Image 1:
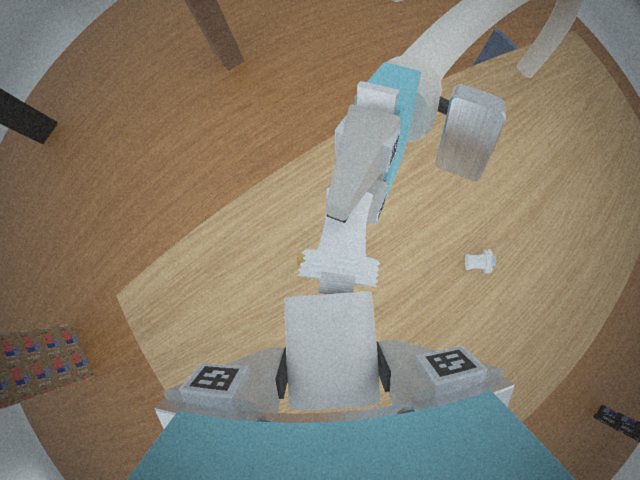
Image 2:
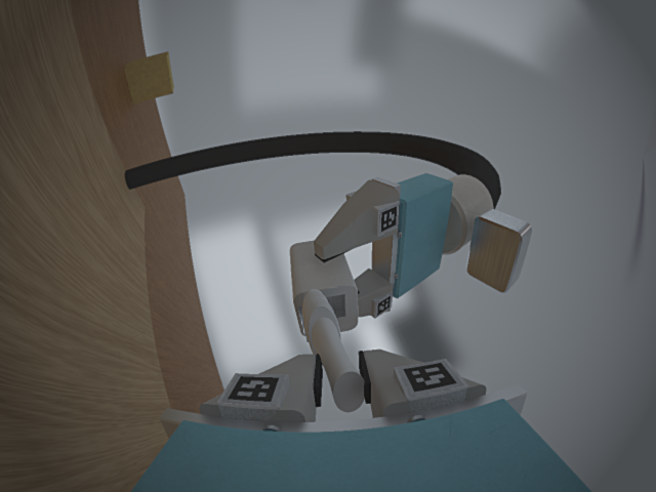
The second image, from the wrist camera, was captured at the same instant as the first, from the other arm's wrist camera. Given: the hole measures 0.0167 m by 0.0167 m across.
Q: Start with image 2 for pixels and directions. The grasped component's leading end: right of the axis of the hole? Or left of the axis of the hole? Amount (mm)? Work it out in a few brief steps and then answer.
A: Tip at (315, 315), hole at (329, 309)
Gap along the axis ≈ 2.7 mm
Pushed straight in, it lands at (314, 311)
Its miss has a component of 14.7 px left
Scale that way ≈ 1.95 px/mm
Offset = 14.7 / 1.95 = 7.5 mm
=> left, 7.5 mm
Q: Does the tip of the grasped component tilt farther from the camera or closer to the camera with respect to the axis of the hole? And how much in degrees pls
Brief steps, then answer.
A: If it were straight, the grasped component would be seen about 48° from end-on
It's seen about 36° from end-on
Its tail end leans 48 - 36 = 12° closer to the camera, so its tip points farther from the camera
=> farther, 12°
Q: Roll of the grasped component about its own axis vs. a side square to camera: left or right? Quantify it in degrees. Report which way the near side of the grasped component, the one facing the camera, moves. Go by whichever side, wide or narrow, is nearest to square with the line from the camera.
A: right, 10°
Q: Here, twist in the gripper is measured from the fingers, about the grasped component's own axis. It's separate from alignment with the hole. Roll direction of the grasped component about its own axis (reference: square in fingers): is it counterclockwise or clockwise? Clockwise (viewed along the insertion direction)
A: counterclockwise
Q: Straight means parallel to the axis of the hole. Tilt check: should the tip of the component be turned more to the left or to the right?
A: right
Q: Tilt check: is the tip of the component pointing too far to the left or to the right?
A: left
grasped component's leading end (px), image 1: (335, 295)
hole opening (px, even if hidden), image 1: (336, 298)
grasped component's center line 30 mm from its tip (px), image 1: (344, 234)
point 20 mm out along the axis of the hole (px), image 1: (333, 256)
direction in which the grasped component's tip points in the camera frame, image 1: [-0.16, 0.96, -0.24]
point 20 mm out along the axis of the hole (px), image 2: (336, 339)
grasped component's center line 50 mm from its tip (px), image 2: (347, 388)
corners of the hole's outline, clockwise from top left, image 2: (311, 300), (344, 294), (345, 316), (315, 322)
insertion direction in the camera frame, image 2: [-0.16, -0.52, 0.84]
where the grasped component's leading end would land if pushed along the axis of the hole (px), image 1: (335, 301)
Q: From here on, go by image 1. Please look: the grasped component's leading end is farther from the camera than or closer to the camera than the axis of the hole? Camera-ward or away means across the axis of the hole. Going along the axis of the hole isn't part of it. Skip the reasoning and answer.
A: farther
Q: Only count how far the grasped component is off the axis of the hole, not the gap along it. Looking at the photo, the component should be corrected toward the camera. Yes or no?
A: Yes
